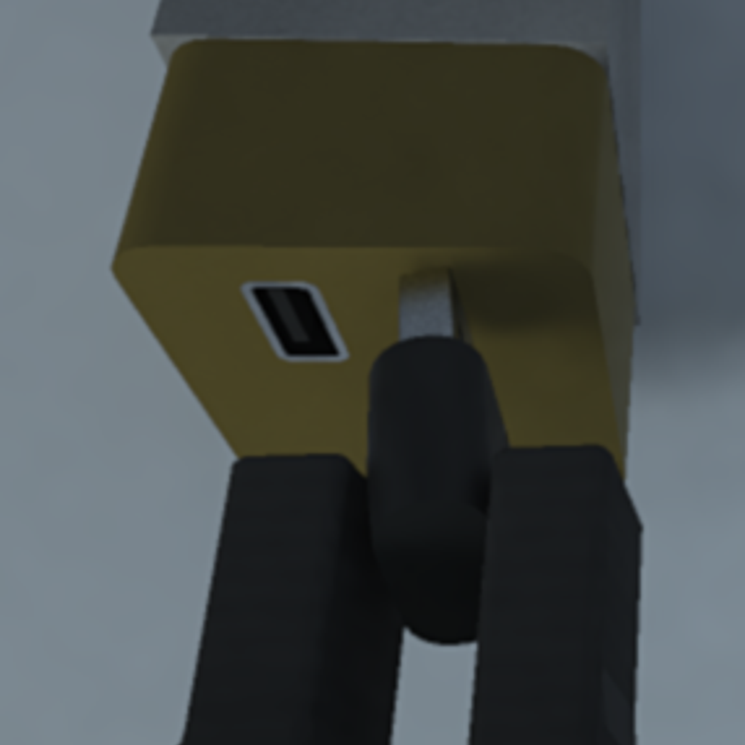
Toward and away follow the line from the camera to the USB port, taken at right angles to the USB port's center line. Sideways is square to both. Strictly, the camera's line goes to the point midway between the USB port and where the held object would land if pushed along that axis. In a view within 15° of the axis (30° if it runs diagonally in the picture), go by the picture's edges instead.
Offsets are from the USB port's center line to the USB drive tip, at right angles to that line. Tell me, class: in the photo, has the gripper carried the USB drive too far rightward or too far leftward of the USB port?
It has carried it too far rightward.

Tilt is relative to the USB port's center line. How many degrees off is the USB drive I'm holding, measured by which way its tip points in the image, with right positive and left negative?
-5°

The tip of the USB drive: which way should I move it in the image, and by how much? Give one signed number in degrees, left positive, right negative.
-5°

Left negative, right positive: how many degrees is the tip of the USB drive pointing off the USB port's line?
-5°

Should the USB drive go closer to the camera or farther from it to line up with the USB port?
Farther

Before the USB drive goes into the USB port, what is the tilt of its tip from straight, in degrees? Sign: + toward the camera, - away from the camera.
-21°

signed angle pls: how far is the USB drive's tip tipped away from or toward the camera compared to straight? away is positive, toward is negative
+21°

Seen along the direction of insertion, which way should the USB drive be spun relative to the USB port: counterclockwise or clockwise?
It should be spun clockwise.
